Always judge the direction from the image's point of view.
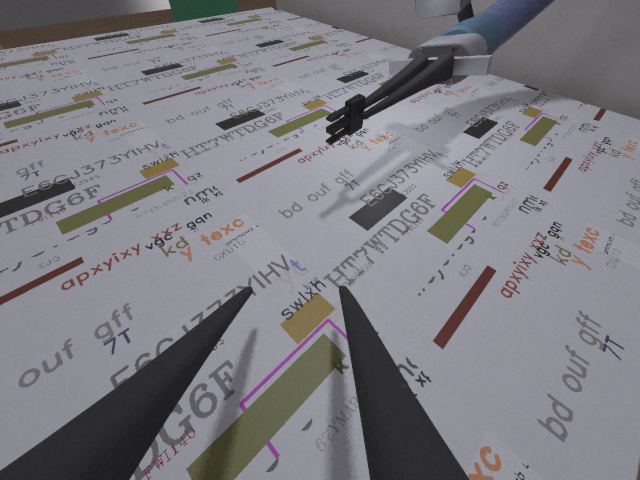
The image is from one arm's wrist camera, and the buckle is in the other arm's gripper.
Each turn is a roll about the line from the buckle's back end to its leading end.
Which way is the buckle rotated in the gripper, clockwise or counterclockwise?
Clockwise
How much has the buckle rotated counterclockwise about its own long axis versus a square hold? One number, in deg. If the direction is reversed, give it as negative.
-15
